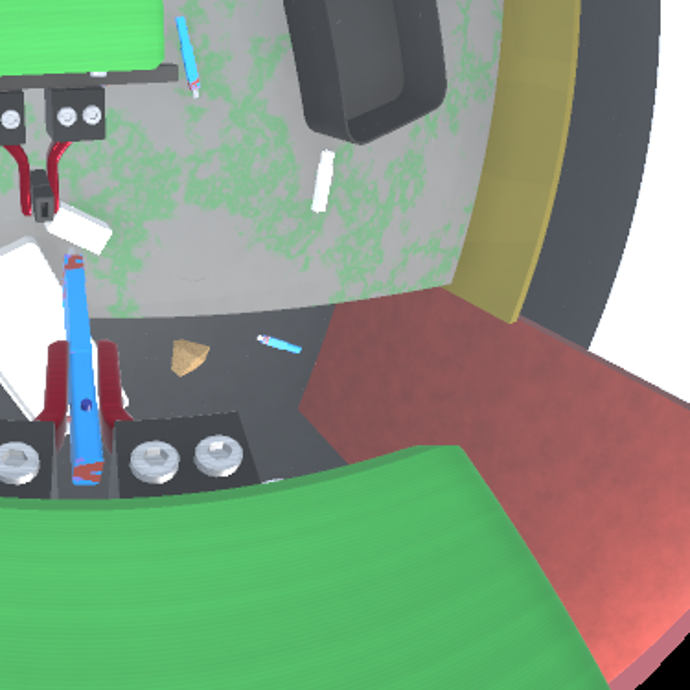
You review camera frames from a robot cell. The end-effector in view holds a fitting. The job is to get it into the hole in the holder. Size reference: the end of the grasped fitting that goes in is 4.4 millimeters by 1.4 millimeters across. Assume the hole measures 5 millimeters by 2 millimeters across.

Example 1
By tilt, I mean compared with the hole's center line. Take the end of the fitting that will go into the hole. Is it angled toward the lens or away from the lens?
Away from the lens
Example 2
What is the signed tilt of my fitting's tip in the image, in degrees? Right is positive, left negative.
7°
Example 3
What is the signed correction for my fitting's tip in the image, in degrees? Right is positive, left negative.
-7°
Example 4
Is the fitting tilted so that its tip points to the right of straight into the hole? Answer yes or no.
yes
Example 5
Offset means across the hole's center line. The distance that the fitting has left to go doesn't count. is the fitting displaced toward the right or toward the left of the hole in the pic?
toward the right
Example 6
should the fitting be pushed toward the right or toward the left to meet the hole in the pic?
toward the left
